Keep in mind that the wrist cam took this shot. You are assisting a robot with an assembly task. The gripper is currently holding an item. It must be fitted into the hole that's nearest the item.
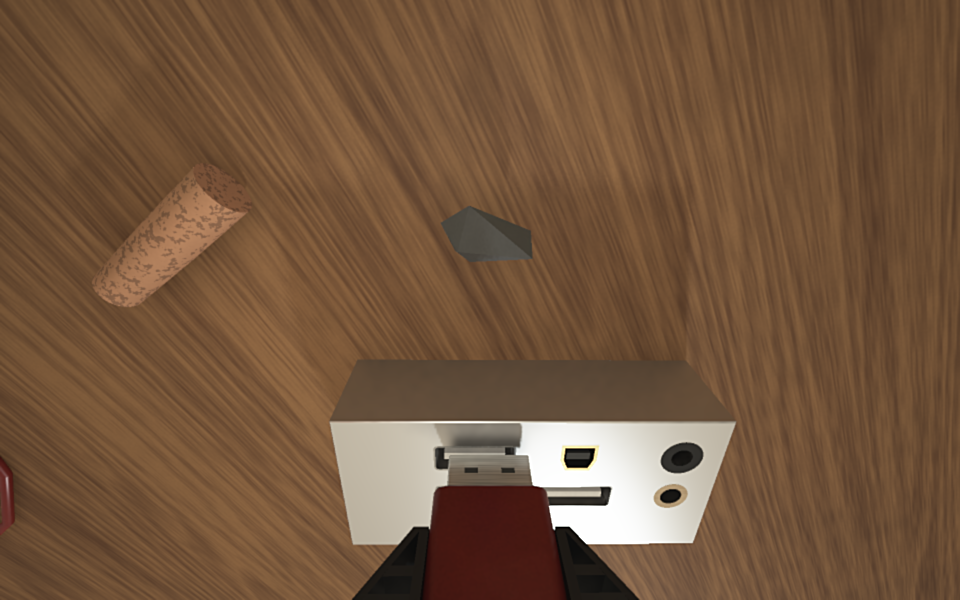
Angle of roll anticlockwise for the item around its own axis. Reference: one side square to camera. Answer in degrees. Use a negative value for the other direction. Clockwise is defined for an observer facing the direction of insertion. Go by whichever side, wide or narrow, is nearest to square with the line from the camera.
-3
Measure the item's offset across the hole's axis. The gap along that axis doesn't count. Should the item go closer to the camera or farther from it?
Farther
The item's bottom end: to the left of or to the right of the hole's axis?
right
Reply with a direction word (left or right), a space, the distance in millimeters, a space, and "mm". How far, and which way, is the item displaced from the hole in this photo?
right 3.7 mm
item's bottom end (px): x=488, y=464
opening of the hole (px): x=474, y=458
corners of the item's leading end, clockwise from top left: x=449, y=454, x=528, y=454, x=527, y=474, x=449, y=474
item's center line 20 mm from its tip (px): x=491, y=536
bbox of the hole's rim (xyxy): [434, 447, 514, 469]
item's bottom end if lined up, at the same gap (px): x=474, y=467
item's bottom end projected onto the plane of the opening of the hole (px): x=488, y=455
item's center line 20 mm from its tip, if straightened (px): x=491, y=536
